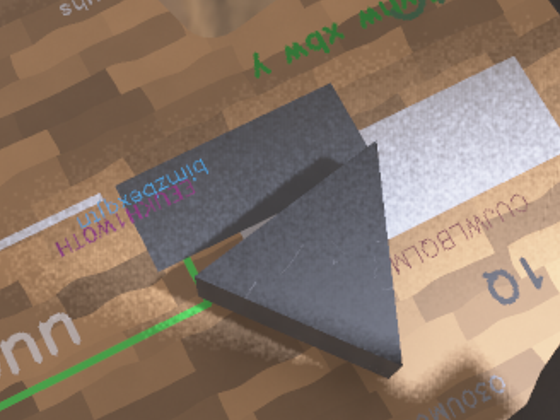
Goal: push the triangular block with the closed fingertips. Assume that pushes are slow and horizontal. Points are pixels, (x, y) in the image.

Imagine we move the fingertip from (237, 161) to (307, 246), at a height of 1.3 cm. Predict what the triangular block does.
It slides along with almost no turn.
